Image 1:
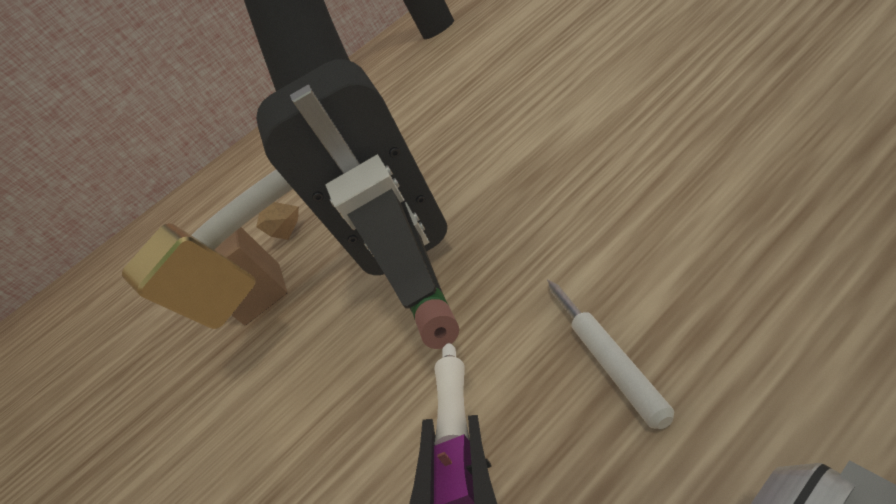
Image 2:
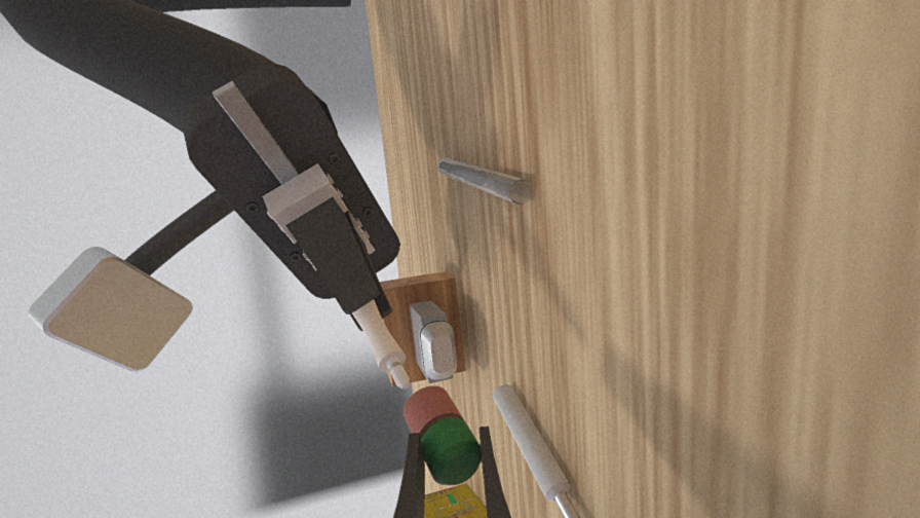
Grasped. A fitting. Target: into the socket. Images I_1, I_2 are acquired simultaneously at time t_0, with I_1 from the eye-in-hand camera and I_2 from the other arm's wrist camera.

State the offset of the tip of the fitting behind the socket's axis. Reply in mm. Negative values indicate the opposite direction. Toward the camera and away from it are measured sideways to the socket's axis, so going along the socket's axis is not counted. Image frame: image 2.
0.5
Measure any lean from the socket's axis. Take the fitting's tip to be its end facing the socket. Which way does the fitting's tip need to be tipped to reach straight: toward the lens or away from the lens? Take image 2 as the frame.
Toward the lens, by 14°.
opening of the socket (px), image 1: (440, 332)
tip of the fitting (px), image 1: (448, 346)
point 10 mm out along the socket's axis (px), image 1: (447, 349)
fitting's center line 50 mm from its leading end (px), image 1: (453, 482)
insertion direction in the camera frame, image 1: [-0.26, -0.41, 0.88]
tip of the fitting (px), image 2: (405, 386)
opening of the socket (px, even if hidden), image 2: (426, 406)
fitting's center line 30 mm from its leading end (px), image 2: (371, 322)
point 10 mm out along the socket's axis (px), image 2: (415, 384)
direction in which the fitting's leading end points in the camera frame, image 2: [0.48, 0.57, -0.67]
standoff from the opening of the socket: 12.1 mm
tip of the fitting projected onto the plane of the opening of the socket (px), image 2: (418, 412)
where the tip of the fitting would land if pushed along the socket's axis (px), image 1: (440, 326)
